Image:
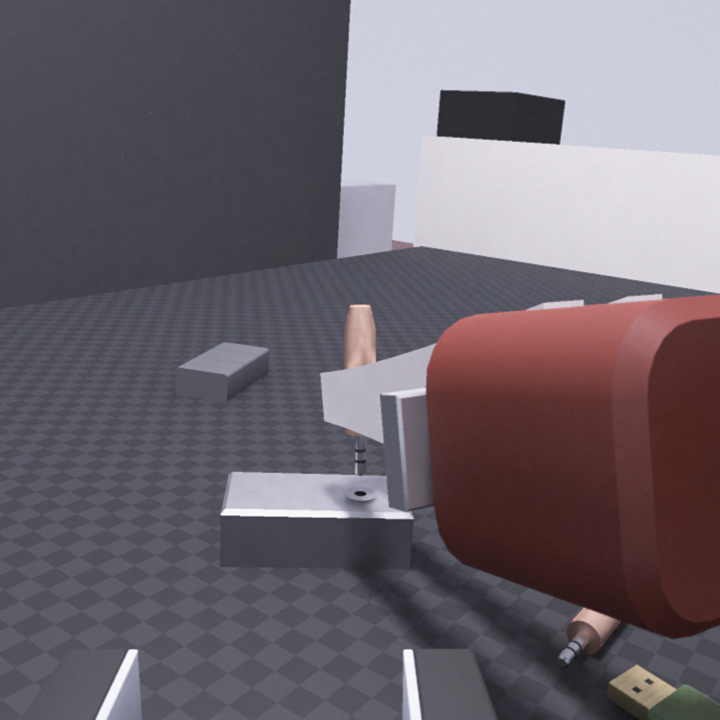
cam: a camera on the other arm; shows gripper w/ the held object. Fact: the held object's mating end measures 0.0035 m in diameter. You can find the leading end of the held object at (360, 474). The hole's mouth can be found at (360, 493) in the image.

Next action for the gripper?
Tilt the held object's top 4 degrees right and 6 degrees closer to the camera, pivoting on its bottom. Move the held object 0.7 mm closer to the camera. Then slide it straight in.
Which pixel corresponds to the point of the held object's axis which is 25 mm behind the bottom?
(360, 397)
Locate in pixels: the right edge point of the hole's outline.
(366, 494)
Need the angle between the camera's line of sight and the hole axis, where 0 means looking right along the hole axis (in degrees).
64
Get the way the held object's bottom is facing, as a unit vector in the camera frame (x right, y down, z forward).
[0.00, 0.99, 0.17]
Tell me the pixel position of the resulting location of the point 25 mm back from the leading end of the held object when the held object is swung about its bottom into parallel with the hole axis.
(365, 400)
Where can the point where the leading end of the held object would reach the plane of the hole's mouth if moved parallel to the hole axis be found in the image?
(359, 492)
